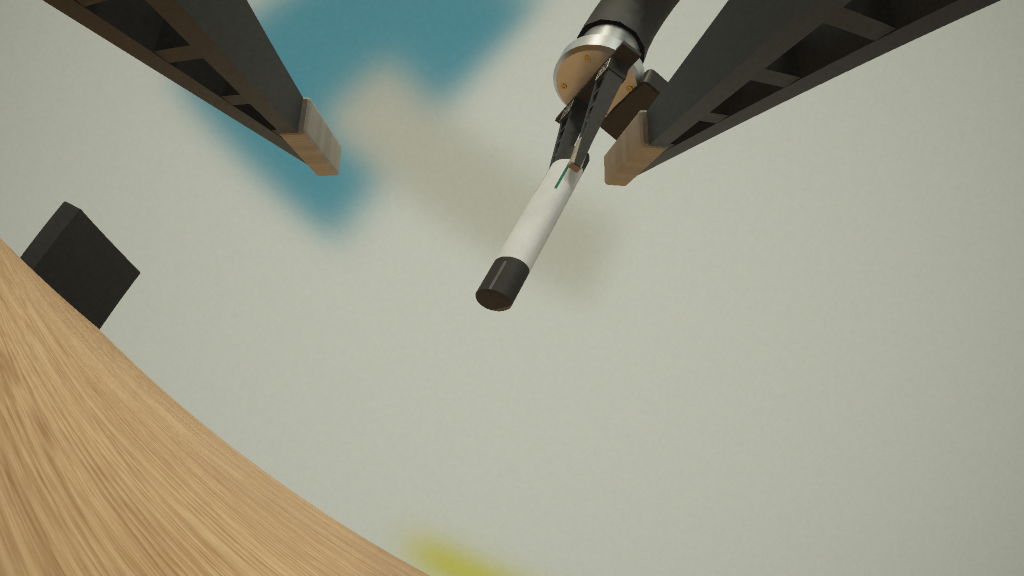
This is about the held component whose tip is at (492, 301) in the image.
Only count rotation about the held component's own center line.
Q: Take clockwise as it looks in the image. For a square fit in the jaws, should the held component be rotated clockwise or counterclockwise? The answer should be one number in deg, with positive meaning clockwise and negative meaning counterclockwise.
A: -13
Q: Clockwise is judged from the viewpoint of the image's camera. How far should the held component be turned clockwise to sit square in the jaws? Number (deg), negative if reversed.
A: -13
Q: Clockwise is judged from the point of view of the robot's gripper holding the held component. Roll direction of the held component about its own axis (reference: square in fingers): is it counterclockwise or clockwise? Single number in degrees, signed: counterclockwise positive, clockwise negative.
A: 13
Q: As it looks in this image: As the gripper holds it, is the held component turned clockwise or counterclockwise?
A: clockwise
